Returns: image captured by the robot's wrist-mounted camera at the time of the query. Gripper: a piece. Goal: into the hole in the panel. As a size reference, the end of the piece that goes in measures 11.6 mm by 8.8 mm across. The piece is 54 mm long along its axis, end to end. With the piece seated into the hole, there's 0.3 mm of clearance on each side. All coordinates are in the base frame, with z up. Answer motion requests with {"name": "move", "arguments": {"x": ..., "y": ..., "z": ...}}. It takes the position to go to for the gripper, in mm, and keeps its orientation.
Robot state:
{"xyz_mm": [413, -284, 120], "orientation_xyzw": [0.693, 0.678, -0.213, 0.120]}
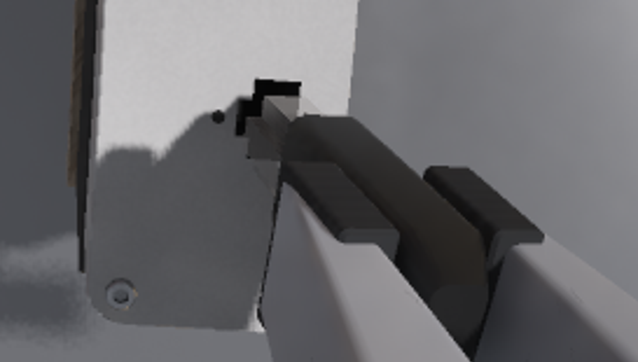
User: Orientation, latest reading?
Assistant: [0.693, 0.678, -0.213, 0.120]
